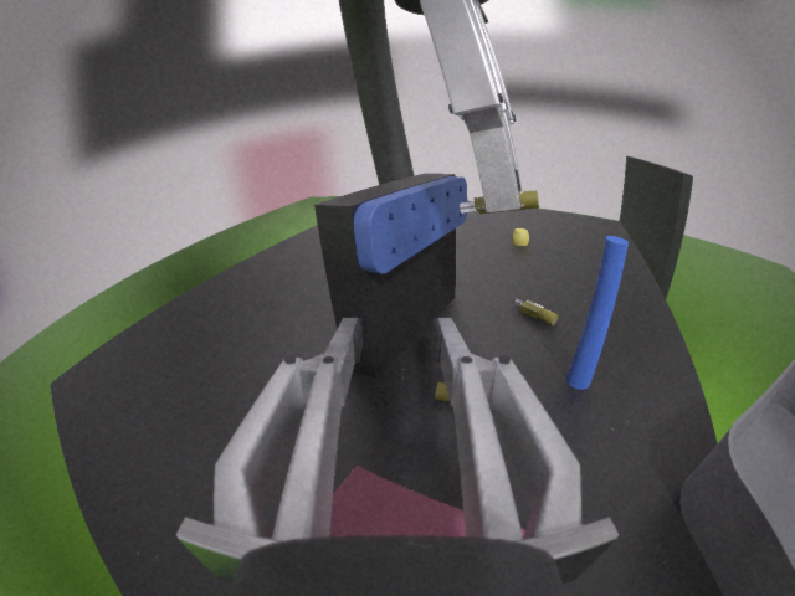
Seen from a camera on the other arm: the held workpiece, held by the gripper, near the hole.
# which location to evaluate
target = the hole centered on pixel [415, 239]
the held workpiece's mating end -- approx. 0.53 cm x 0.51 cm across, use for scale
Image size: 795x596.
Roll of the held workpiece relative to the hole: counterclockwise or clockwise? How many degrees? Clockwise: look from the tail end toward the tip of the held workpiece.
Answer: Hard to tell from this view: probably between 72° clockwise and 14° clockwise. A closer look or another angle would help.
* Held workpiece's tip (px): (460, 208)
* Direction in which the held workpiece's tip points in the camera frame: [-0.87, 0.04, 0.49]
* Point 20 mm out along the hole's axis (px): (446, 243)
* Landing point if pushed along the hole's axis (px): (416, 204)
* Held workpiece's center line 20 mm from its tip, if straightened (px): (496, 213)
